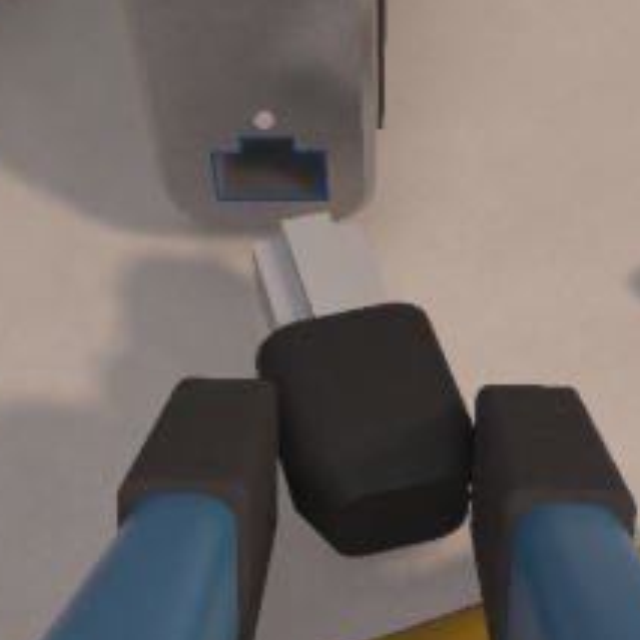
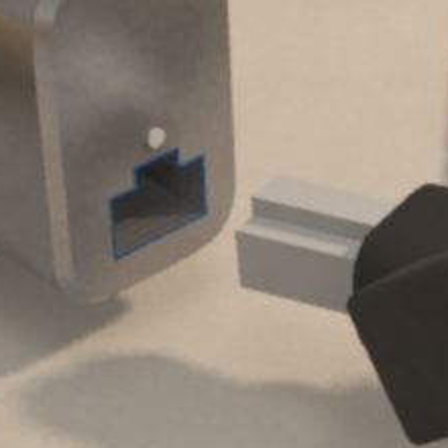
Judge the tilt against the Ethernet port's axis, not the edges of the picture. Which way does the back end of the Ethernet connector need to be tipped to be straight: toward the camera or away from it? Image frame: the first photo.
The back end needs to be tipped away from the camera.
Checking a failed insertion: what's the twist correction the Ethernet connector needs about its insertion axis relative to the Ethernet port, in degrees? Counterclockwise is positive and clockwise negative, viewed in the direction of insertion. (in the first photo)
2°
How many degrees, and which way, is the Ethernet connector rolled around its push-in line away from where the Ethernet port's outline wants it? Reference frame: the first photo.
2° clockwise.
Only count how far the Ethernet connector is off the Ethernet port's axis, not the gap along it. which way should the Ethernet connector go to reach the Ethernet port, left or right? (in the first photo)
left
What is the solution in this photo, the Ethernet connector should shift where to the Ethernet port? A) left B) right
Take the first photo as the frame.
A
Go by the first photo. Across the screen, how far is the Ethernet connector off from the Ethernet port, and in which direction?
4.4 mm to the right
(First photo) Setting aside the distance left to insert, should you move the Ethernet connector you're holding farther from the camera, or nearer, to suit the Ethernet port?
Farther
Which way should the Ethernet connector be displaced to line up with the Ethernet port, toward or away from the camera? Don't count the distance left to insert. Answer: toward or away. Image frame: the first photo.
away
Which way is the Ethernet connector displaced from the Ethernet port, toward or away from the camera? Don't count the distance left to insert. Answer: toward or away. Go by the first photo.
toward
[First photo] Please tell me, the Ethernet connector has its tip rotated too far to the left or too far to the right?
Too far to the left.
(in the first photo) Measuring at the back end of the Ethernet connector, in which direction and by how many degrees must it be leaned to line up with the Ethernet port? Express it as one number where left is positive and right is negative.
+16°
